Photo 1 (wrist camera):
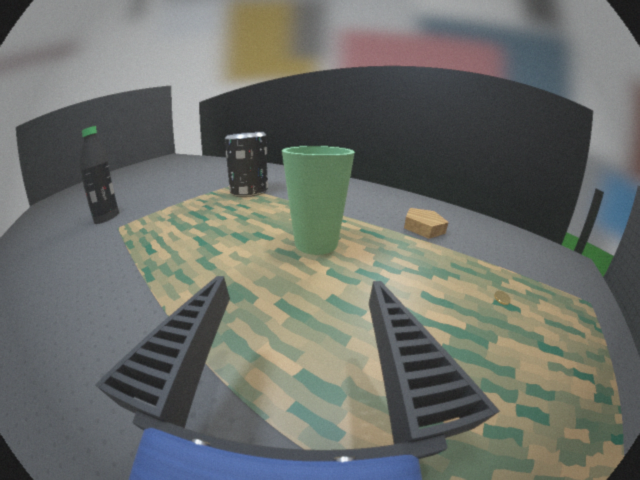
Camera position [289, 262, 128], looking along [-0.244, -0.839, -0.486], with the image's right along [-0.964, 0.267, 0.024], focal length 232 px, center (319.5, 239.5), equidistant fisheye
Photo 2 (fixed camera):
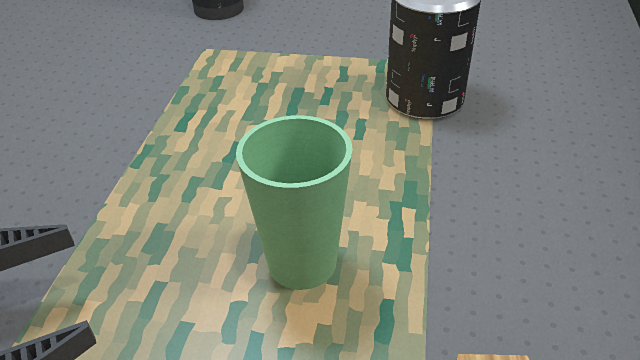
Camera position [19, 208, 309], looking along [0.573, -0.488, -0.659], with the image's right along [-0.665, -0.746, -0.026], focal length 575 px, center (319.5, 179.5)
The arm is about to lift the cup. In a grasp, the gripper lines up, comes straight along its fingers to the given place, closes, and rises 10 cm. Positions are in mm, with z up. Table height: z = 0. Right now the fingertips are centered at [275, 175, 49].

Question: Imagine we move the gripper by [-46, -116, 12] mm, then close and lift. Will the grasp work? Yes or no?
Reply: Yes
